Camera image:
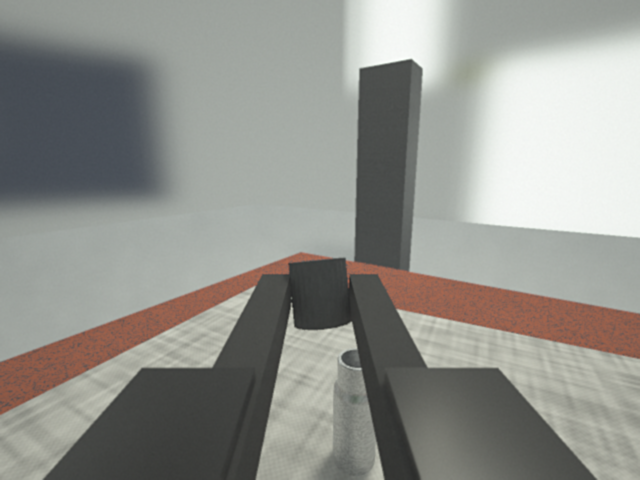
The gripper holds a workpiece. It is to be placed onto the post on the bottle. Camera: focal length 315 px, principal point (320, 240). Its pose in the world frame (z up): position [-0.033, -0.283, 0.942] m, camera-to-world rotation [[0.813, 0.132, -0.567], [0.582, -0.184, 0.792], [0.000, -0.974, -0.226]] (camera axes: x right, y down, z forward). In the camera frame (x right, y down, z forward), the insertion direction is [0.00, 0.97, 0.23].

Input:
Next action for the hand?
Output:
Tilt the workpiece's back end 7 degrees right and 15 degrees toward the camera, pivoting on its lower end. Shift the workpiece 13 mm right and 3 mm away from the camera. Then slide it straight on.
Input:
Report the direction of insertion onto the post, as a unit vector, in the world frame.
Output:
[0.00, 0.00, -1.00]
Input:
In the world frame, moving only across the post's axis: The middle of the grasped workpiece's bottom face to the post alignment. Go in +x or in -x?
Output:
+x
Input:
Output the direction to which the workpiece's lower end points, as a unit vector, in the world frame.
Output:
[0.24, -0.16, -0.96]
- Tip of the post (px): (356, 358)
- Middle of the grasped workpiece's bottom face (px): (323, 323)
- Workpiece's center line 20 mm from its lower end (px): (317, 267)
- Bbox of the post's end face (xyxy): [337, 347, 375, 370]
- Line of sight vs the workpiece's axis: 78 degrees
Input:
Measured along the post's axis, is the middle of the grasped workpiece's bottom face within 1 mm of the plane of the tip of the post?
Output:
No
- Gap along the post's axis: 16 mm
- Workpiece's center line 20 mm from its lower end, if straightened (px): (323, 270)
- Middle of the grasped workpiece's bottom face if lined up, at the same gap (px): (357, 319)
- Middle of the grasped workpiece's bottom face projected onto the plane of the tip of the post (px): (322, 362)
